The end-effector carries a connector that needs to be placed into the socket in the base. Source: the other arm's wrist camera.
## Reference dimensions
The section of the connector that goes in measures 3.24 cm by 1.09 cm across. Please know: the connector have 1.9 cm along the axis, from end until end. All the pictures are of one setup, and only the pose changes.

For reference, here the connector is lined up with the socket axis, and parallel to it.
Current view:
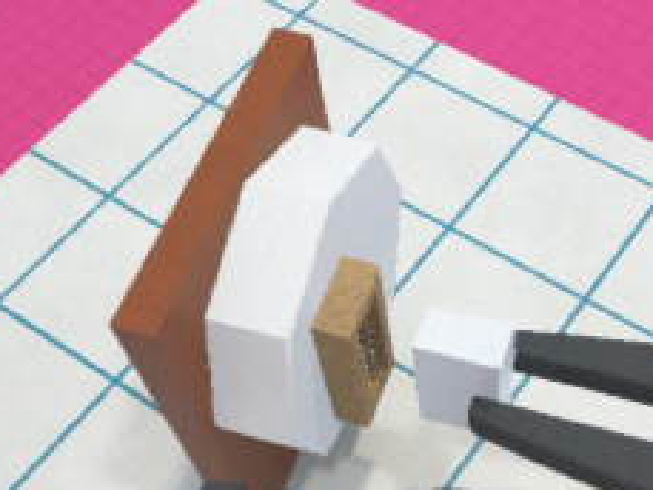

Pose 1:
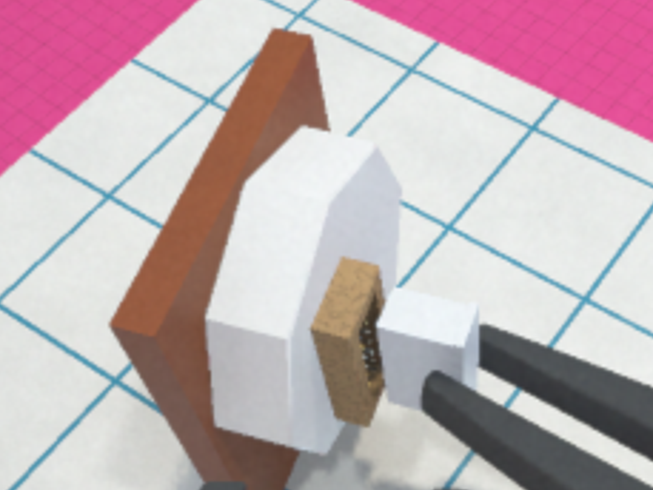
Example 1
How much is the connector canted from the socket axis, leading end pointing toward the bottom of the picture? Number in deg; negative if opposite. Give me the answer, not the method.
0
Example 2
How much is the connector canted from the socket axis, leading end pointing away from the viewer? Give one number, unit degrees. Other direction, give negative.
0
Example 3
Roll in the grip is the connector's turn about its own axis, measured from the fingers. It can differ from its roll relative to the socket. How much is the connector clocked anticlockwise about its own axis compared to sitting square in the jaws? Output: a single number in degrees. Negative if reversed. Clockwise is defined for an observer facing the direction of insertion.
17
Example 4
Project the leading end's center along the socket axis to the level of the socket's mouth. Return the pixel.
[377, 344]
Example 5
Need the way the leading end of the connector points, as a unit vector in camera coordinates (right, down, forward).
[-0.96, -0.25, 0.15]

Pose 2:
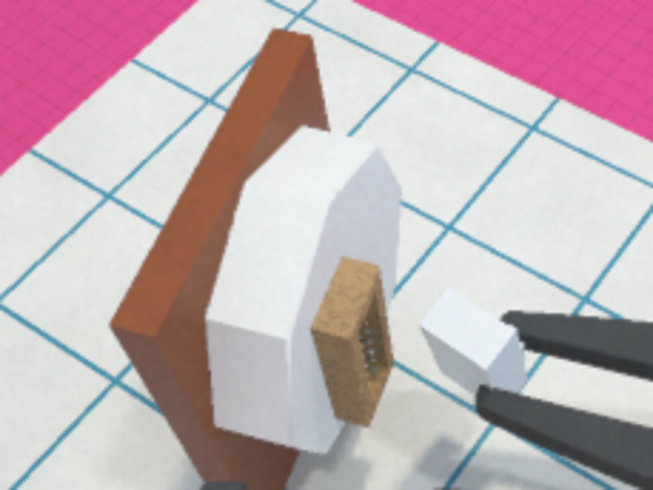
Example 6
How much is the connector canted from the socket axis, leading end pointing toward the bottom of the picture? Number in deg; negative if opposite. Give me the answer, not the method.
-19
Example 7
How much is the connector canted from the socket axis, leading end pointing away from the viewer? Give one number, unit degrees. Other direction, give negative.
10
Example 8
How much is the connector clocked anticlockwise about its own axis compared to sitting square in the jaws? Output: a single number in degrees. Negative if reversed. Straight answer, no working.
5
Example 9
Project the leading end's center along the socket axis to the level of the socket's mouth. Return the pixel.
[397, 320]
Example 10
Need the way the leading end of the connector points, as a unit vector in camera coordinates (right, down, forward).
[-0.79, -0.54, 0.28]
